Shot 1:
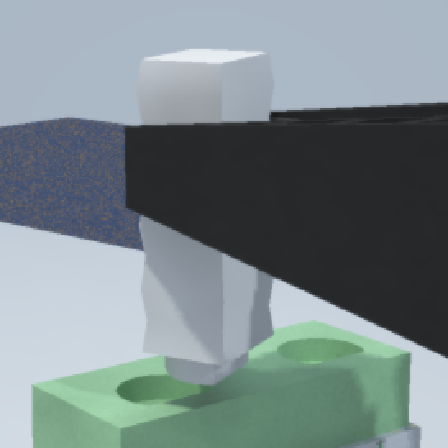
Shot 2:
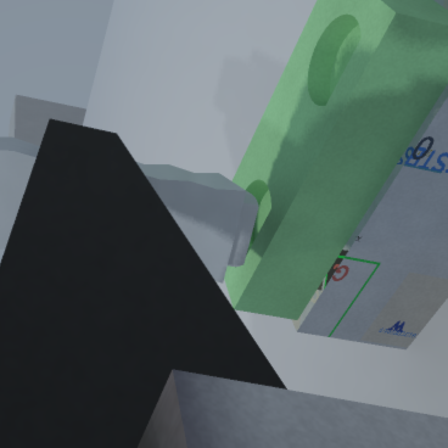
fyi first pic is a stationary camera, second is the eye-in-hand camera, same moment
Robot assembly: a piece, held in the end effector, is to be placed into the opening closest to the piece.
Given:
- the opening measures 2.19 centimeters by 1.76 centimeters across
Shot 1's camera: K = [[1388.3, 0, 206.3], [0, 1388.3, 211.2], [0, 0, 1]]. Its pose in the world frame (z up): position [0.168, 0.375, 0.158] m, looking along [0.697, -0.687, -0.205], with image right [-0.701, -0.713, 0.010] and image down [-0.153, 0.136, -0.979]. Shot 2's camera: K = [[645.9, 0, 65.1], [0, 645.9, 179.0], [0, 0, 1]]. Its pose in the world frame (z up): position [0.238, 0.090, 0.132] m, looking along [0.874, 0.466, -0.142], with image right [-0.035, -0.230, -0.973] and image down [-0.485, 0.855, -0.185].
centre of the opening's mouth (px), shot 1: (164, 389)
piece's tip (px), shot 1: (209, 370)
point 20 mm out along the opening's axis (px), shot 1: (164, 304)
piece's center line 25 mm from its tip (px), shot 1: (208, 260)
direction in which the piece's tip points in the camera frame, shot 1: [0.01, 0.98, 0.22]
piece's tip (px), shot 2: (243, 229)
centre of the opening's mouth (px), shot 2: (252, 218)
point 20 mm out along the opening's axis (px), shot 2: (183, 205)
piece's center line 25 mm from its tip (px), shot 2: (150, 214)
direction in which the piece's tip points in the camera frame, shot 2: [0.98, 0.16, 0.13]
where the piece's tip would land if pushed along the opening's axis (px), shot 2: (268, 234)
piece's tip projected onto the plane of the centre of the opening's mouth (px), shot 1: (209, 400)
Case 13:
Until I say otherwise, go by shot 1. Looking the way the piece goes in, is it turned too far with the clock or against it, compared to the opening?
Against it
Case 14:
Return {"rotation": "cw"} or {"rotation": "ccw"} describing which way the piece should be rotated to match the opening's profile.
{"rotation": "cw"}
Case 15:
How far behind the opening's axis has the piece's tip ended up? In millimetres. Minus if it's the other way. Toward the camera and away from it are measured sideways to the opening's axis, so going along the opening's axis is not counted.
-6.7
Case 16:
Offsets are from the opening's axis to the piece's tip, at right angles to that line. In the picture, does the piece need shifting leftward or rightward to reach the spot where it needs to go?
It needs shifting leftward.
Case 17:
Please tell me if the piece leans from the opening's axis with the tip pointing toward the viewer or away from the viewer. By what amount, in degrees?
0.9 degrees away
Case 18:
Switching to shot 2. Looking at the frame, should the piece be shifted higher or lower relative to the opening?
Higher
